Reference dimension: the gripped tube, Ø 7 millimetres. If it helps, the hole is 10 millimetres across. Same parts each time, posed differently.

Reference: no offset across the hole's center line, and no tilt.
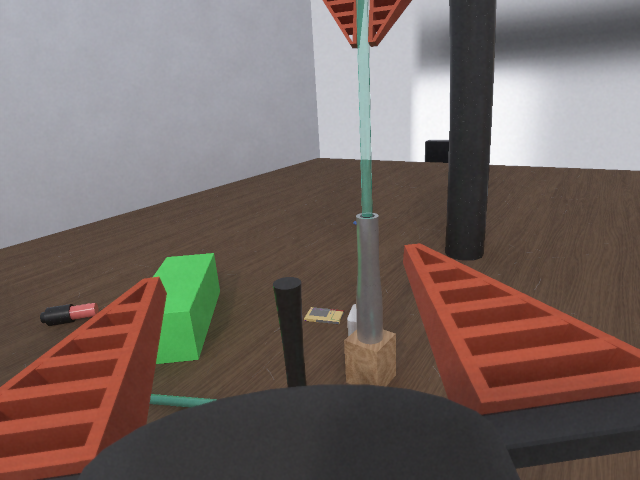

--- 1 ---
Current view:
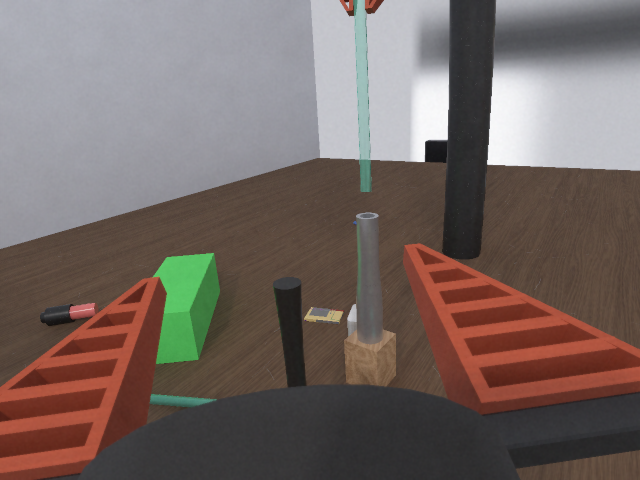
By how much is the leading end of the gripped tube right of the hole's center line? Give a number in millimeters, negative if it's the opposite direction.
-0.3
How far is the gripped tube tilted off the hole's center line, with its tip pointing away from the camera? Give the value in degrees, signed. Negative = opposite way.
-2.5
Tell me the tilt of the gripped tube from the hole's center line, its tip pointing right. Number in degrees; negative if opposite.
0.6
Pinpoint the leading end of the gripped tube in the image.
[366, 191]
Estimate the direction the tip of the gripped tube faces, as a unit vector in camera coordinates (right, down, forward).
[0.07, 0.95, 0.30]

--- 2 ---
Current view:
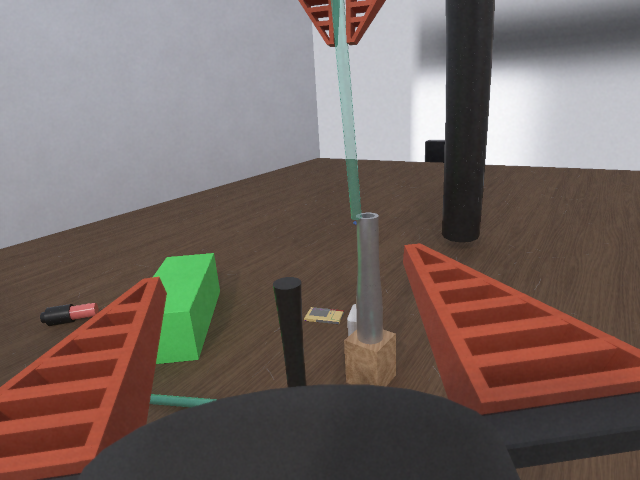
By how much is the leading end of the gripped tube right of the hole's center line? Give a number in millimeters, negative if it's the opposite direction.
-7.1
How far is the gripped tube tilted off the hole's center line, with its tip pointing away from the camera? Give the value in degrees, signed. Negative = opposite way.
11.0
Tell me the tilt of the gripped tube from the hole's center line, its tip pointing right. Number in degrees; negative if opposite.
2.6
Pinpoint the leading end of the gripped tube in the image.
[356, 217]
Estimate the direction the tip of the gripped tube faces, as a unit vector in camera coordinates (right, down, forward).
[0.12, 0.85, 0.51]

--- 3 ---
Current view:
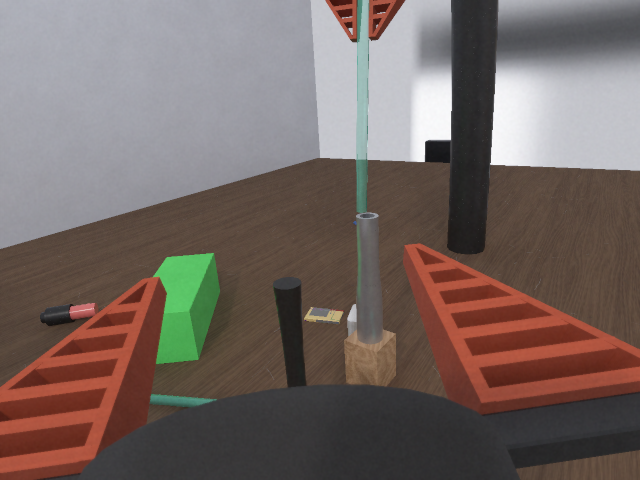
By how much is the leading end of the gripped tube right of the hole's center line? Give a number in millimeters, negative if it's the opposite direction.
-3.7
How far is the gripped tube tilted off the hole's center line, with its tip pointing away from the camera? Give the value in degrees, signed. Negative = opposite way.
1.2
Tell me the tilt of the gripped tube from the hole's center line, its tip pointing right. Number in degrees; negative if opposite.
-2.1
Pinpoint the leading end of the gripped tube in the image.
[361, 211]
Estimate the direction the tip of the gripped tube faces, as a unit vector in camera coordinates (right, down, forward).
[0.03, 0.93, 0.36]
